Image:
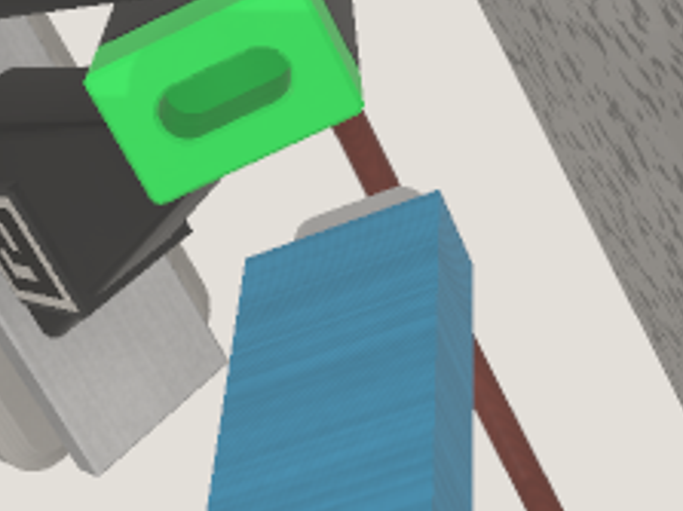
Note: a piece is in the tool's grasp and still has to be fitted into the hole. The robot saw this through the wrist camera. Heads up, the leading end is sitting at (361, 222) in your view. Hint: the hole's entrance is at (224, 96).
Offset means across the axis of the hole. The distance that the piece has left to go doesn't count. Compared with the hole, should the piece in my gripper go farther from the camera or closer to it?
It should go closer to the camera.
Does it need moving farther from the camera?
No.
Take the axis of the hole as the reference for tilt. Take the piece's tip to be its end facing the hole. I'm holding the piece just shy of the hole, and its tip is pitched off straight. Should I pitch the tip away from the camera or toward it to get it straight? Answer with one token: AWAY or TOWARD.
AWAY
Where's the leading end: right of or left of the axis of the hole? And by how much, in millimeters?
Right, 9.6 mm
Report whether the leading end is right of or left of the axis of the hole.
Right
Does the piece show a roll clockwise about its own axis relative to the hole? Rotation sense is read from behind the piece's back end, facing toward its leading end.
Yes
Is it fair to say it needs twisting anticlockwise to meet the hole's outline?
Yes
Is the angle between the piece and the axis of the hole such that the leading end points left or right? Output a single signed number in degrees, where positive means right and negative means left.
4
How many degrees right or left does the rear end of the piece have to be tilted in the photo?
4° right.
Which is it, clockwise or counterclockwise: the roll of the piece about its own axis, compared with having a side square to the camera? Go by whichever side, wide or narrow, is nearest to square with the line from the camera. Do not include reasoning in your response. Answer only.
Counterclockwise
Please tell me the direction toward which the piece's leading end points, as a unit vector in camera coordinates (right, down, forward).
[0.08, -0.39, 0.92]
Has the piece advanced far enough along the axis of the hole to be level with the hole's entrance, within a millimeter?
No
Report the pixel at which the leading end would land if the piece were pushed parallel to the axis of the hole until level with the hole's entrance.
(355, 152)
